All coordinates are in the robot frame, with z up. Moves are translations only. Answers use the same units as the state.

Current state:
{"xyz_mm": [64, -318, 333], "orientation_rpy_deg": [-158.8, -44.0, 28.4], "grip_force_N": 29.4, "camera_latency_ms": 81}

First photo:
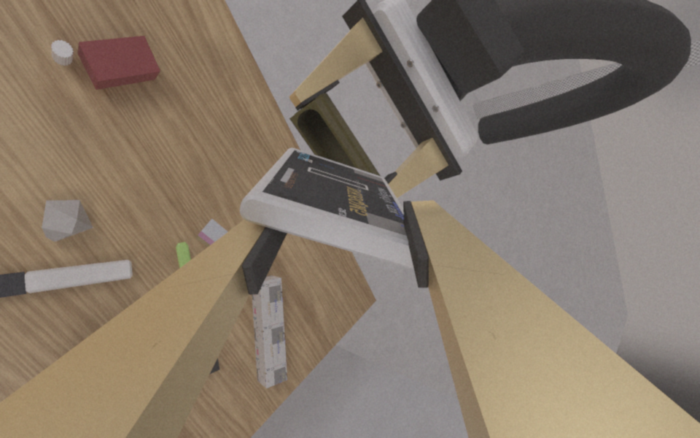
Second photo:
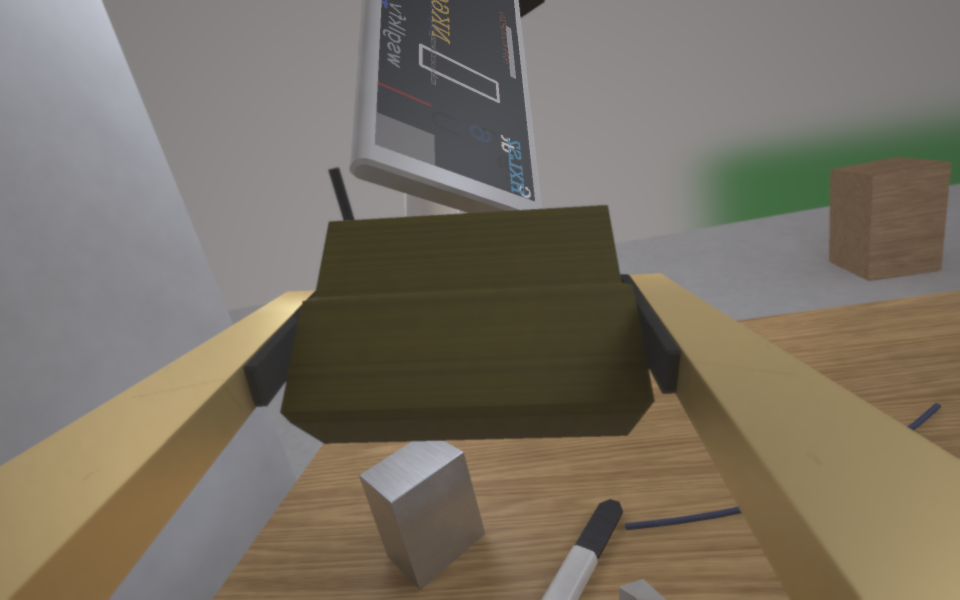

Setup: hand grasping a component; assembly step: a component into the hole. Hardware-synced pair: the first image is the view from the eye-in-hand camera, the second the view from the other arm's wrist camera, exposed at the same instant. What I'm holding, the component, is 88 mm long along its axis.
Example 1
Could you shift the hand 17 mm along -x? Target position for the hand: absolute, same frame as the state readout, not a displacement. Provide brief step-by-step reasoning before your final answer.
Now at [64, -318, 333]
Move by [-17, 0, 0]
x: 64 - 17 = 47
y: -318 + 0 = -318
z: 333 + 0 = 333
=> [47, -318, 333]
